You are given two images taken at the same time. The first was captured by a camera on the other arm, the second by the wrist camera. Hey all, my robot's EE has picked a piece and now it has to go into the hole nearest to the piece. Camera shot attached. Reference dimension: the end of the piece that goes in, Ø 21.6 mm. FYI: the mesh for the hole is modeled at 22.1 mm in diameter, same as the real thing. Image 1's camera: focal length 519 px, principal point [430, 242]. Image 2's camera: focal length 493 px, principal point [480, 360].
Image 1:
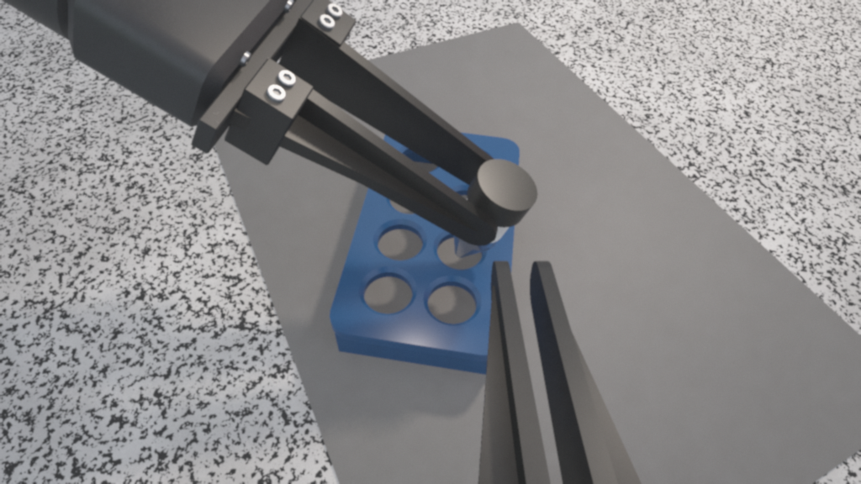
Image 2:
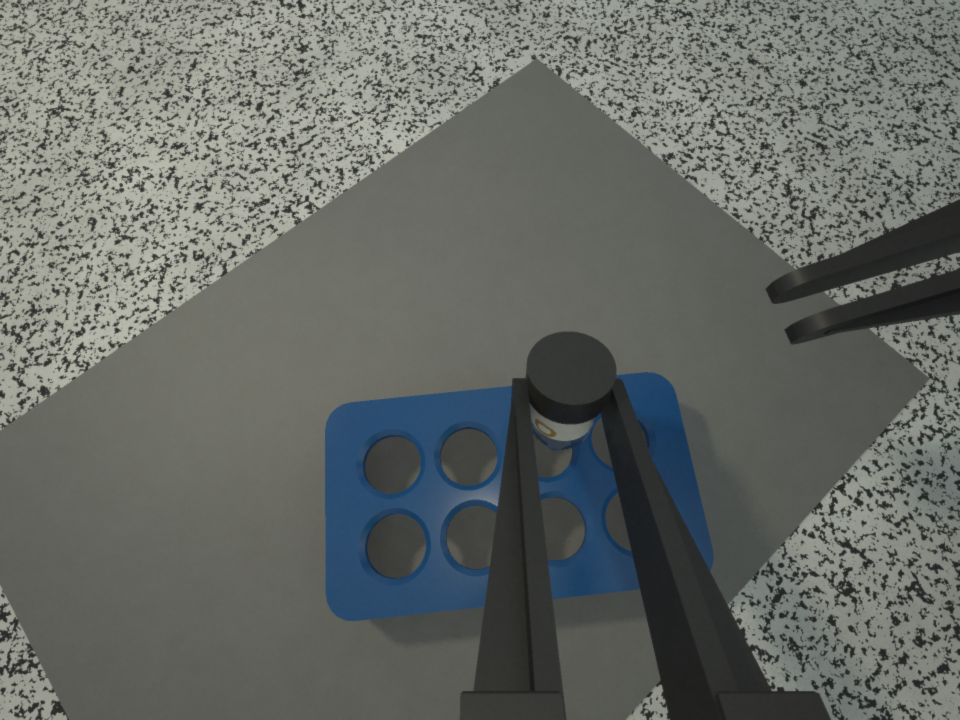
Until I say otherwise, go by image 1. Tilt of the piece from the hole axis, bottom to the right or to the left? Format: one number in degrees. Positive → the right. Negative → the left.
-17

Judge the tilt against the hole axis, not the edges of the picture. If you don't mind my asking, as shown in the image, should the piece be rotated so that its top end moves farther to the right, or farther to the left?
Its top end should move 17° farther to the left.

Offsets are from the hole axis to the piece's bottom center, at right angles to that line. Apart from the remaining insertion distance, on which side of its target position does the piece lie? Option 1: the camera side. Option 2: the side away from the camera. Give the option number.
1

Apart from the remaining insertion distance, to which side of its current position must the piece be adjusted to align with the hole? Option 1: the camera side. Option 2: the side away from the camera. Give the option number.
2
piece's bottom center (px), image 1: [459, 252]
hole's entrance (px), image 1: [460, 248]
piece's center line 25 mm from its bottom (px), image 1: [480, 223]
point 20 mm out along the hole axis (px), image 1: [463, 221]
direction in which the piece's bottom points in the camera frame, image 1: [-0.32, 0.54, 0.78]
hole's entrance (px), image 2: [545, 447]
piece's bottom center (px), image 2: [555, 445]
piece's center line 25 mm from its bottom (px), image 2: [561, 412]
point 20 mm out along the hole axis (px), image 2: [552, 438]
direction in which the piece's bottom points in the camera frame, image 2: [0.03, 0.58, 0.82]
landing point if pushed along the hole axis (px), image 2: [554, 445]
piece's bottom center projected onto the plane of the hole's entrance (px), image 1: [459, 254]

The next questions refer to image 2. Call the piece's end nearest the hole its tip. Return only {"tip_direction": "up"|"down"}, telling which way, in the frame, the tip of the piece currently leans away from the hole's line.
{"tip_direction": "down"}

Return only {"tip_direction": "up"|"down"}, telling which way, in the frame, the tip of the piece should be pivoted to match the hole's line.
{"tip_direction": "up"}
